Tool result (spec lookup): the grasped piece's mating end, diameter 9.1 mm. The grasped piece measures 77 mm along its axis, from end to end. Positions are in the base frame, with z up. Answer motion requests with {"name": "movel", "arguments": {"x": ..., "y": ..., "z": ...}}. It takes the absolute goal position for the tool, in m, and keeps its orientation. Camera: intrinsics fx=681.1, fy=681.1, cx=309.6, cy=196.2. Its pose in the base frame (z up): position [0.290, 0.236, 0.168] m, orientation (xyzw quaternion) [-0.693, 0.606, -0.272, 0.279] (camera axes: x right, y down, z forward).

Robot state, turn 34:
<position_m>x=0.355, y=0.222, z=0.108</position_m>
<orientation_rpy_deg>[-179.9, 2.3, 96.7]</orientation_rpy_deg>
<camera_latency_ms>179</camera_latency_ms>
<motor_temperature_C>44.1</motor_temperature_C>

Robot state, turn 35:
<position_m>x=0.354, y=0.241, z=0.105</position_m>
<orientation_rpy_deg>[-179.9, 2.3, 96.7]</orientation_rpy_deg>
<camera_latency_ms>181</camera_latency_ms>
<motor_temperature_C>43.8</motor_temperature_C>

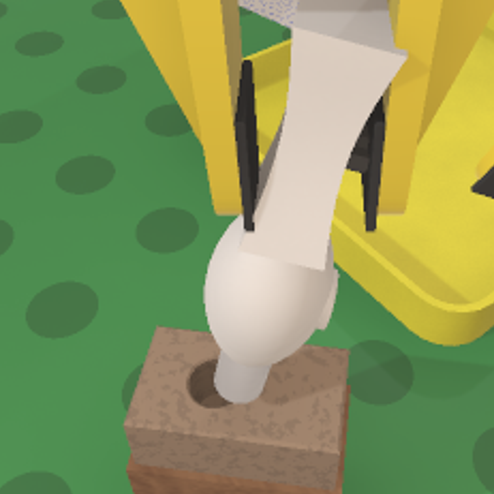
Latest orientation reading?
[-179.9, 2.3, 96.7]
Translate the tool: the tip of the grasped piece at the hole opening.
{"name": "movel", "arguments": {"x": 0.356, "y": 0.246, "z": 0.100}}
